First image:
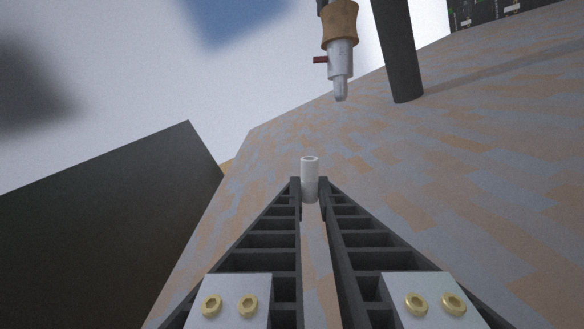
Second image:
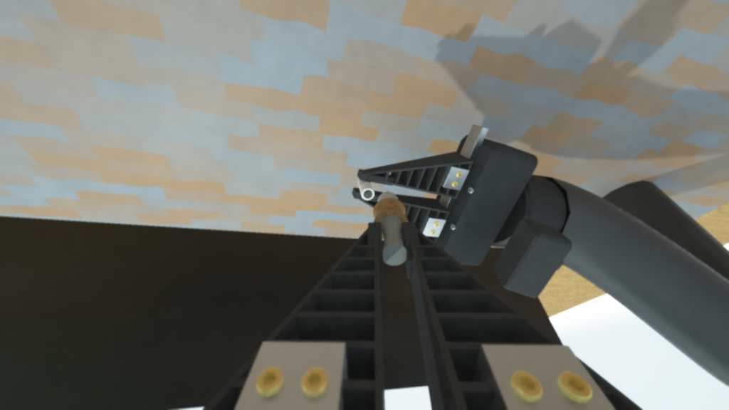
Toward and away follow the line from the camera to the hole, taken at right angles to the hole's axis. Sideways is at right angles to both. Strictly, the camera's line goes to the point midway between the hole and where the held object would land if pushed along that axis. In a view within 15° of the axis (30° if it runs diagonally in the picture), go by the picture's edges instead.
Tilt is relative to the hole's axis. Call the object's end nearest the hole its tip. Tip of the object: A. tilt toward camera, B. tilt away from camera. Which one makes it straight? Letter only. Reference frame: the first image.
B
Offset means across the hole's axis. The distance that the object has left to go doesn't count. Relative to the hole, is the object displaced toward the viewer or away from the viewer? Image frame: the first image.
Toward the viewer
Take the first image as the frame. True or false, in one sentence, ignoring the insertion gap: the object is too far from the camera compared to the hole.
False, it is not too far from the camera.
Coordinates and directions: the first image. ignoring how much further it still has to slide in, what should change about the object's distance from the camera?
make it farther
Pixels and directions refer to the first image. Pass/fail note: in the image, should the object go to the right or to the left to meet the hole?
To the left
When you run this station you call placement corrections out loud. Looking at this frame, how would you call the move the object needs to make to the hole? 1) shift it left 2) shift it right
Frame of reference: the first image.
1
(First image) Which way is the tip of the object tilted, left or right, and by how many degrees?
Right, 4 degrees
